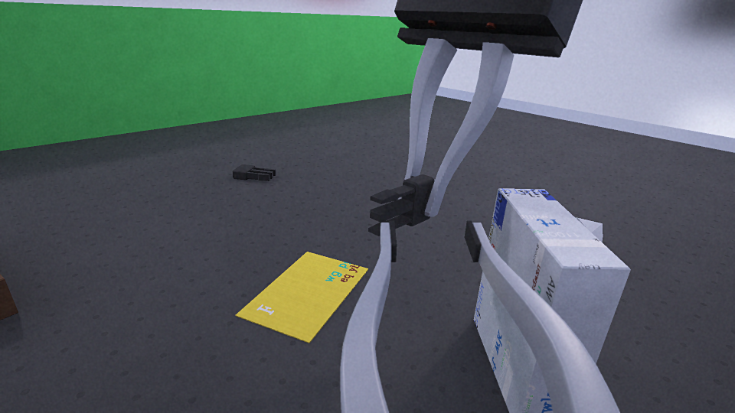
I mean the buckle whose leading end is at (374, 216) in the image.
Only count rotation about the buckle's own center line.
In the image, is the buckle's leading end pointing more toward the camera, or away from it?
Toward
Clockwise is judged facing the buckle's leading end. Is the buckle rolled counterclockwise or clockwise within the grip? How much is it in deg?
1° counterclockwise
